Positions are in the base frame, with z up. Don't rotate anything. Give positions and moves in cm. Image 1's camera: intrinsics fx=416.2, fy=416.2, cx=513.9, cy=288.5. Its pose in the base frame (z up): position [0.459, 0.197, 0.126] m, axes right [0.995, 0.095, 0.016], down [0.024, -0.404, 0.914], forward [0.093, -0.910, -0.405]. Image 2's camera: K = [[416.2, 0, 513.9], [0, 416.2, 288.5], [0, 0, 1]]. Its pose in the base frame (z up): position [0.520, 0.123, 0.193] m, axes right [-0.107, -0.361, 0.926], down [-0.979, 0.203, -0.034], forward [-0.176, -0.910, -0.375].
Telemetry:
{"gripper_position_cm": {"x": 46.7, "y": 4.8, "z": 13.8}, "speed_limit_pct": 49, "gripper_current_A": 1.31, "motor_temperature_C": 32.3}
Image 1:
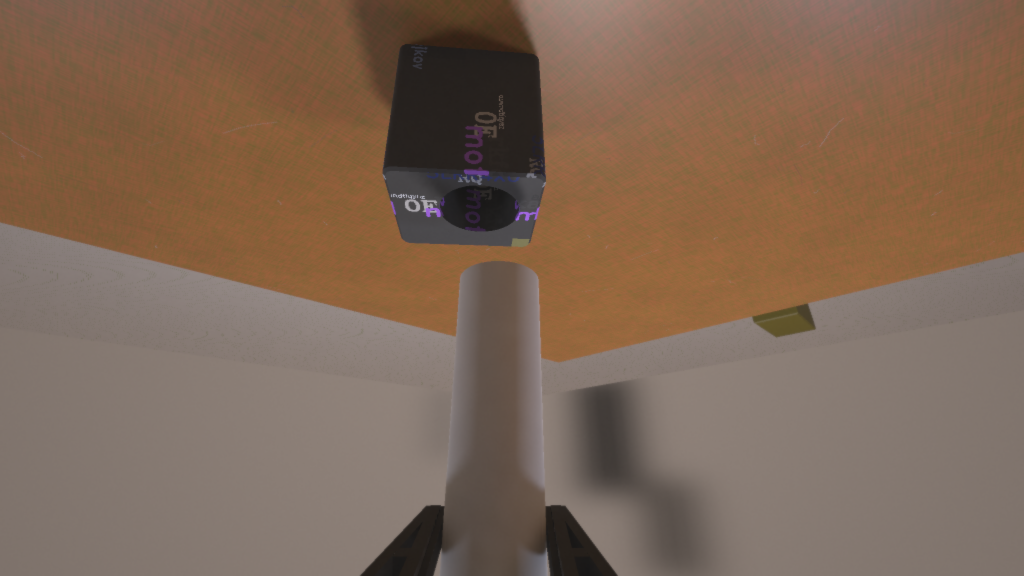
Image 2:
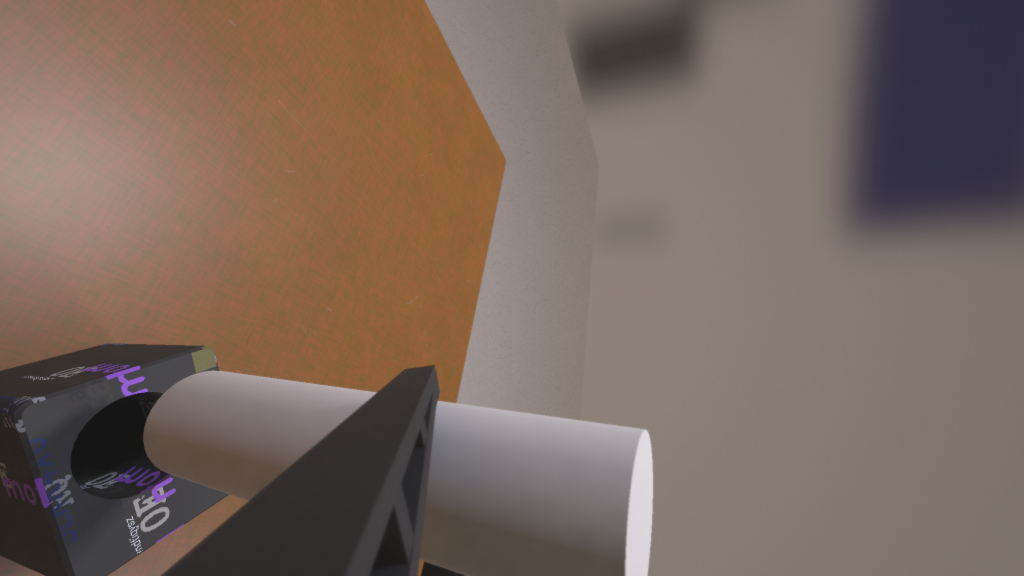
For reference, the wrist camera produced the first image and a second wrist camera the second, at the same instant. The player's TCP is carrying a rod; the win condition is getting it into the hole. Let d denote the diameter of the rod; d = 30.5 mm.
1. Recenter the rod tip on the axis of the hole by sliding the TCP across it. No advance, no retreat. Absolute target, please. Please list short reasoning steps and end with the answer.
Now at {"x": 46.7, "y": 4.8, "z": 13.8}
Move by {"x": -0.8, "y": 0.4, "z": 0.0}
x: 46.7 - 0.8 = 45.9
y: 4.8 + 0.4 = 5.2
z: 13.8 + 0.0 = 13.8
=> {"x": 45.9, "y": 5.2, "z": 13.8}

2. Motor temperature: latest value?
32.3 C
